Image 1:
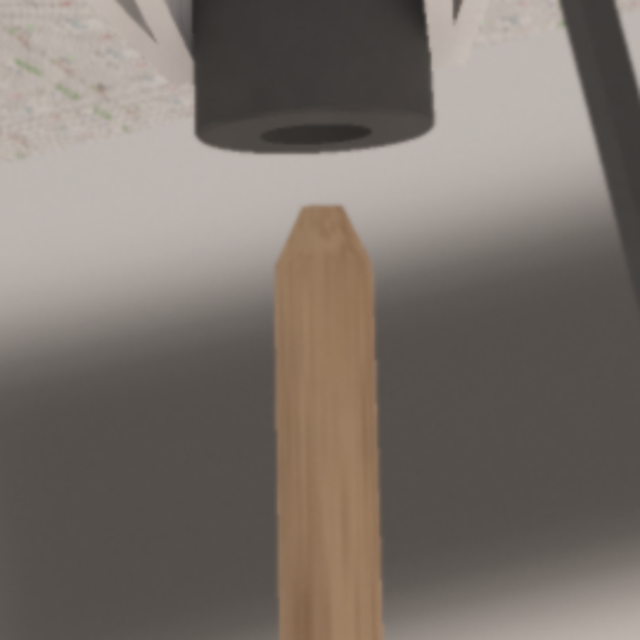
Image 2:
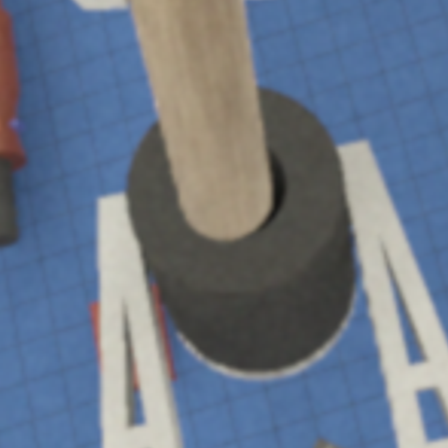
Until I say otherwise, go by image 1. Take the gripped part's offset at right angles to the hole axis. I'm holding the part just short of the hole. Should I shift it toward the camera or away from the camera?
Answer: I should shift it away from the camera.
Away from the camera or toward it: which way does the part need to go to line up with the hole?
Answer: away
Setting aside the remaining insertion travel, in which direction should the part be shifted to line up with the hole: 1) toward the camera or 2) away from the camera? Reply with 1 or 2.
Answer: 2
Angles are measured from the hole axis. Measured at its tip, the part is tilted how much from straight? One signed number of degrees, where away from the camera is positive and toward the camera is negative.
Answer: -3°
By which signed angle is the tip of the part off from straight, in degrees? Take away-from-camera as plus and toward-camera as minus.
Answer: -3°
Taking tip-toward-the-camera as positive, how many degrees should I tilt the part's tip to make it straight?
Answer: -3 degrees
